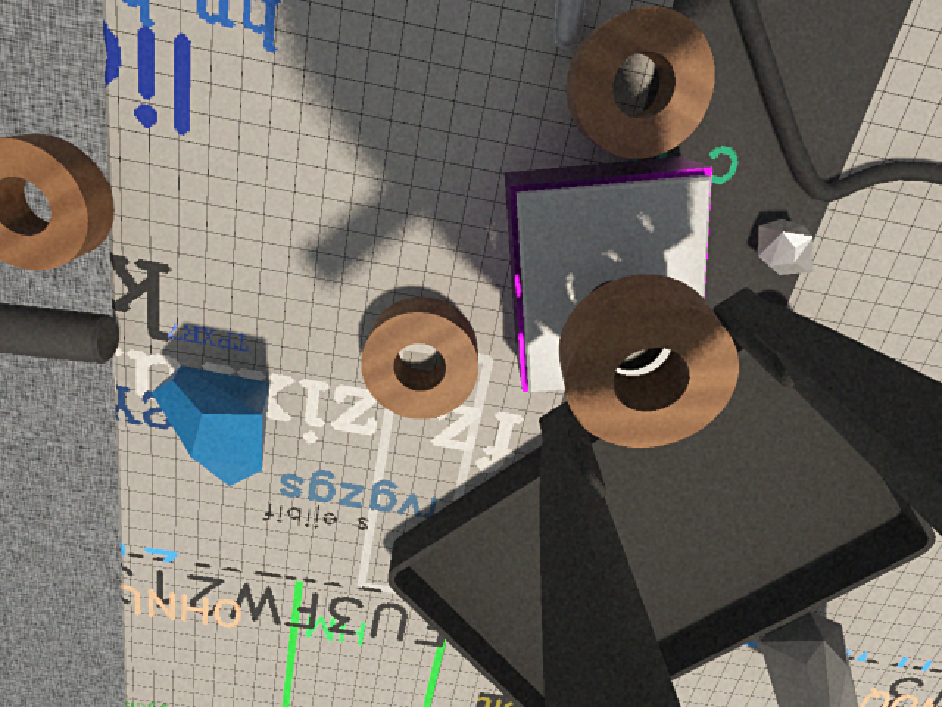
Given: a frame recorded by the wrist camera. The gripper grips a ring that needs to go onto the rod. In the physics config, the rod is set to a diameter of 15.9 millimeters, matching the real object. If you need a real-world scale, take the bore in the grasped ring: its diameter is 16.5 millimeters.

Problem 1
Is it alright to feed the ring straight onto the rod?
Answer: Not yet. Tilt the ring's rear end 7° toward the top of the picture, pivoting on its leading end. Then push it straight on.
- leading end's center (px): [636, 345]
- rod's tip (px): [633, 340]
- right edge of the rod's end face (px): [665, 340]
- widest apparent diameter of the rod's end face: 67 px
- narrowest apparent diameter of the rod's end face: 59 px
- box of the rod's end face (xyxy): [600, 309, 666, 370]
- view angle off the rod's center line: 26°
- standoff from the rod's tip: 3.7 mm
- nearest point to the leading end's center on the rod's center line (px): [636, 346]
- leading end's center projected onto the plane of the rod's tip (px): [632, 339]
